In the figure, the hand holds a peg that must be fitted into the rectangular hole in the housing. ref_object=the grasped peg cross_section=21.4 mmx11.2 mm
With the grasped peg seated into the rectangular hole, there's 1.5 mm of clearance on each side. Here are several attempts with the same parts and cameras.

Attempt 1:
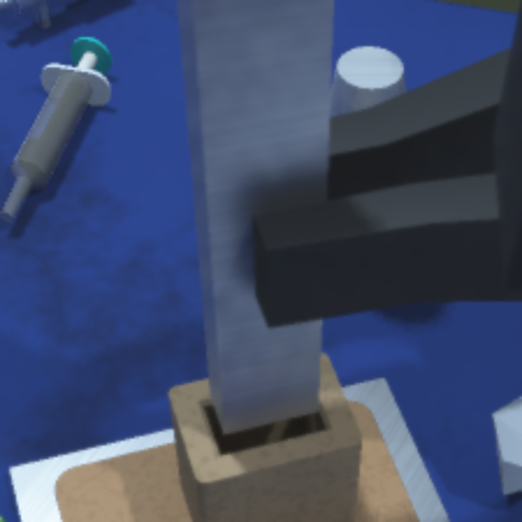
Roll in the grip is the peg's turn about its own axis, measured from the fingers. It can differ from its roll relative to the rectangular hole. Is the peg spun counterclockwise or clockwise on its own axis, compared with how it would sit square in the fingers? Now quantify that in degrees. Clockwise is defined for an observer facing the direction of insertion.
0.0 degrees
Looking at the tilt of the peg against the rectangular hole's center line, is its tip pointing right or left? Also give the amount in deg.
0.0 degrees
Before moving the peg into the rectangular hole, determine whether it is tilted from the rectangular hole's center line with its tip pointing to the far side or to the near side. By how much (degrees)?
0.0 degrees
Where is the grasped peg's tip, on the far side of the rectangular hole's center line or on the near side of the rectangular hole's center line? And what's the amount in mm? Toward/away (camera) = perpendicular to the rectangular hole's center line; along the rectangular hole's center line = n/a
0.0 mm
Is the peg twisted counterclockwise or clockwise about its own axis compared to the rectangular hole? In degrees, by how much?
0.0 degrees
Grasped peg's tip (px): [264, 403]
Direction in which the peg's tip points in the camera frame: [-0.04, 0.55, 0.83]

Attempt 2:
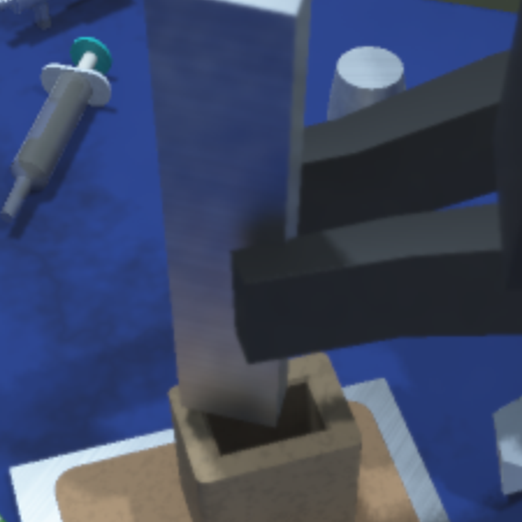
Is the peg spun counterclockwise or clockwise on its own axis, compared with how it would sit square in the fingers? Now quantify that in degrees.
Clockwise, 30.2 degrees
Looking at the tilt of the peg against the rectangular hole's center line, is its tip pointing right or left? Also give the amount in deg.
Left, 1.4 degrees
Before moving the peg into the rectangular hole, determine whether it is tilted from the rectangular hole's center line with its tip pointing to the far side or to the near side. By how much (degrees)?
Far side, 7.3 degrees
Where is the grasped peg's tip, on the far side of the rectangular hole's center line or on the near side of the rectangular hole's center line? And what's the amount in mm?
Far side, 3.1 mm
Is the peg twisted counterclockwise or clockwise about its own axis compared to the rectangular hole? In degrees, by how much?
Clockwise, 30.2 degrees
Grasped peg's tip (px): [234, 395]
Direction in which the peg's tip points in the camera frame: [-0.07, 0.44, 0.89]

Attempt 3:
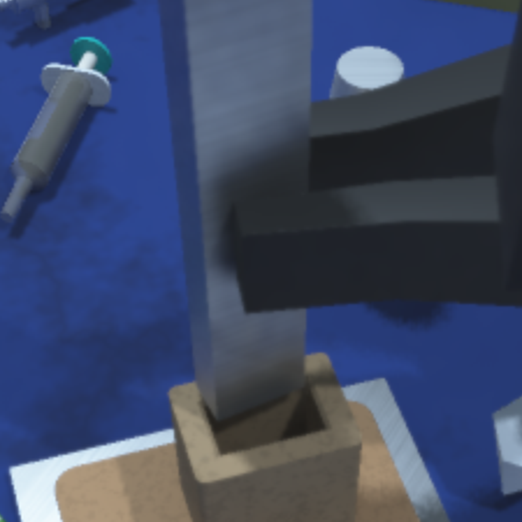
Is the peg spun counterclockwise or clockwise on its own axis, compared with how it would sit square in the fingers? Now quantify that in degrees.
Counterclockwise, 15.4 degrees
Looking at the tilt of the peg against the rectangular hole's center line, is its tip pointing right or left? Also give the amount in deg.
0.0 degrees
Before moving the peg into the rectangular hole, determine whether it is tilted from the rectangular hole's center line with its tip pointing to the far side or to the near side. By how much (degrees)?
0.0 degrees
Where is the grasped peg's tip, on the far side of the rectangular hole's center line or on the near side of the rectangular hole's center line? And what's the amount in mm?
Far side, 6.5 mm
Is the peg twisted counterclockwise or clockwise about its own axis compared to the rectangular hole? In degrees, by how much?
Counterclockwise, 9.8 degrees
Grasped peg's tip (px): [250, 386]
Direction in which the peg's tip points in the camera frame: [-0.04, 0.55, 0.83]

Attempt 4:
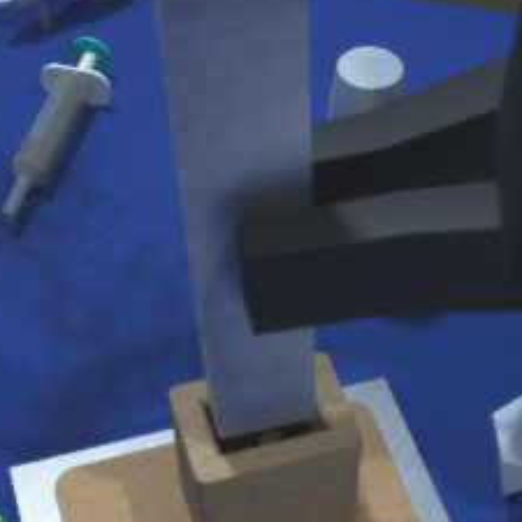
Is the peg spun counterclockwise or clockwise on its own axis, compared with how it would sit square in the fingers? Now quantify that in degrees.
0.0 degrees
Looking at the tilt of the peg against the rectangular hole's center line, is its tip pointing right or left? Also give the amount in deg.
Right, 1.8 degrees
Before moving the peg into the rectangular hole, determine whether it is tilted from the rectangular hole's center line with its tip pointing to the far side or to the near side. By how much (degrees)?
Far side, 0.4 degrees
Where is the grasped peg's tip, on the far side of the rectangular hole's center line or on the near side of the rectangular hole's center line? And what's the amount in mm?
Near side, 2.2 mm
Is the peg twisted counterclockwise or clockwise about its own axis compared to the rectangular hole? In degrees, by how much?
Clockwise, 3.4 degrees
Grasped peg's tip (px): [261, 408]
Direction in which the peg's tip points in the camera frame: [0.00, 0.55, 0.84]

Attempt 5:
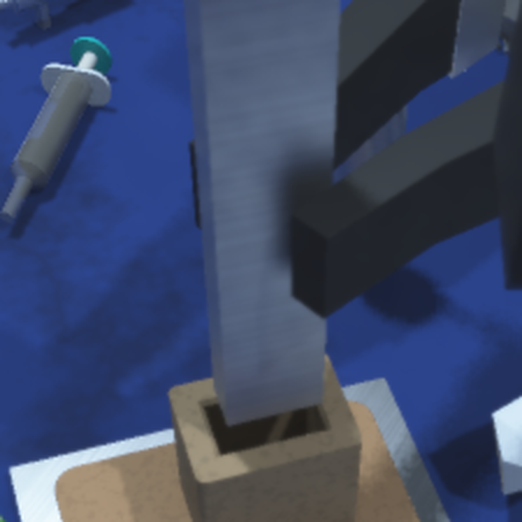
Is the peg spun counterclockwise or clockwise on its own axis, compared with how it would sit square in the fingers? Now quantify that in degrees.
Clockwise, 28.3 degrees
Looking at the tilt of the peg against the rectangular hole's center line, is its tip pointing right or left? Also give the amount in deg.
Left, 0.1 degrees
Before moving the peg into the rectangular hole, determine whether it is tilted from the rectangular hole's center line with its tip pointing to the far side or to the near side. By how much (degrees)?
0.0 degrees
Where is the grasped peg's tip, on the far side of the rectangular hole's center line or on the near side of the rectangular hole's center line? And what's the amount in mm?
Far side, 0.4 mm
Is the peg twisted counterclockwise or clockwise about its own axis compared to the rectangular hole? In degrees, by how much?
0.0 degrees
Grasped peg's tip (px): [268, 394]
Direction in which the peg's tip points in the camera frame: [-0.04, 0.55, 0.83]

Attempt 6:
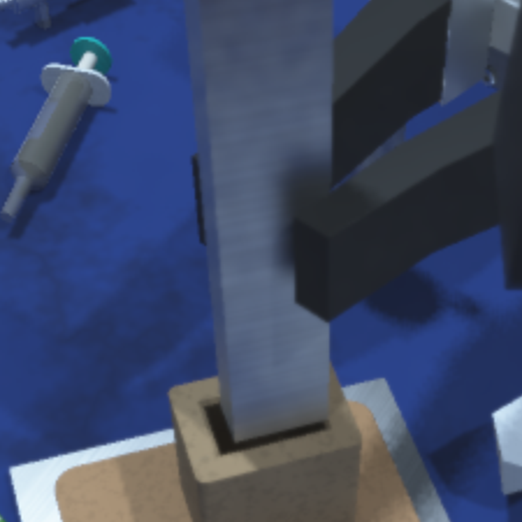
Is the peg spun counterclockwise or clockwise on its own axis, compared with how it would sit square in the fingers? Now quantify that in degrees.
Clockwise, 29.3 degrees
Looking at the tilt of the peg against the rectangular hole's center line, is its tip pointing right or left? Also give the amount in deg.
Right, 1.0 degrees
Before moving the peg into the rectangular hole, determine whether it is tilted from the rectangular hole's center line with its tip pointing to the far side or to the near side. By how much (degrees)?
Near side, 4.9 degrees
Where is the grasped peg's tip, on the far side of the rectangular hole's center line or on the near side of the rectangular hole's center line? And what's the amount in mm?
Near side, 0.2 mm
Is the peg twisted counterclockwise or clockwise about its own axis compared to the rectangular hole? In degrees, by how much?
Counterclockwise, 0.2 degrees
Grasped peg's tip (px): [274, 412]
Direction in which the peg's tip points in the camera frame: [-0.01, 0.62, 0.78]

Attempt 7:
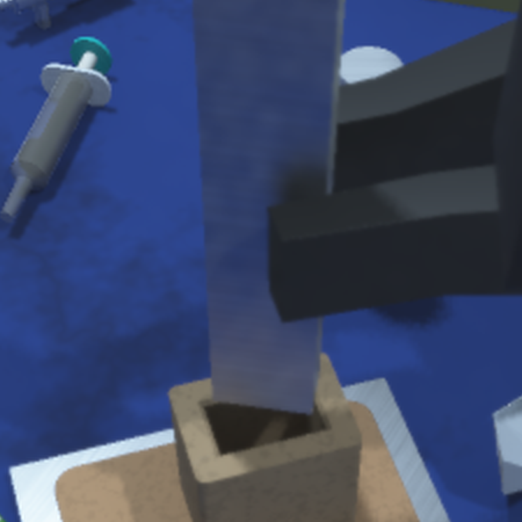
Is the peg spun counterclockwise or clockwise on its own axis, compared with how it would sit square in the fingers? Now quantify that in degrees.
Clockwise, 25.9 degrees
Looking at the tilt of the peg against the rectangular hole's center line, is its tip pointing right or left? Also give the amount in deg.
Left, 1.1 degrees
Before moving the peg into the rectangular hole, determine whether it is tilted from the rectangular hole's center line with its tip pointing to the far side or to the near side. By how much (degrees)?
Far side, 0.6 degrees
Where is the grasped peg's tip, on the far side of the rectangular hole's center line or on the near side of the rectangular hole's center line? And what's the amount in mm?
Near side, 0.2 mm
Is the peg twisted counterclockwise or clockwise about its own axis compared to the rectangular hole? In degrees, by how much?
Clockwise, 26.0 degrees
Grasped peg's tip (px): [266, 387]
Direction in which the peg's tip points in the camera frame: [-0.06, 0.54, 0.84]

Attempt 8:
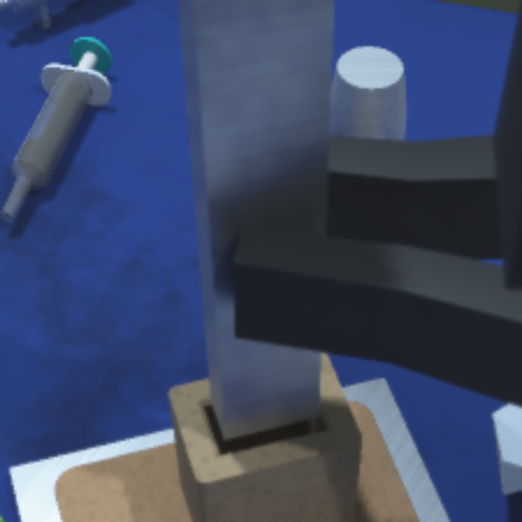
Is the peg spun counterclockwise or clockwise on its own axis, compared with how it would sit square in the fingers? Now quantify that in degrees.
Counterclockwise, 23.5 degrees
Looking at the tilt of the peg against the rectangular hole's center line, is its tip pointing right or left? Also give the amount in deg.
0.0 degrees
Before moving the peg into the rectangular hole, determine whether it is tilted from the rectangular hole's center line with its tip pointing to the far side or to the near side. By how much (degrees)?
Near side, 0.4 degrees
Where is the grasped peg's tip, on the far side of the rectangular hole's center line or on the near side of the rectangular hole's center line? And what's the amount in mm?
Near side, 0.5 mm
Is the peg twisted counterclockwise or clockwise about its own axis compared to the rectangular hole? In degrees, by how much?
0.0 degrees
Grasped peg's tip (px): [264, 408]
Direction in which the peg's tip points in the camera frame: [-0.03, 0.56, 0.83]
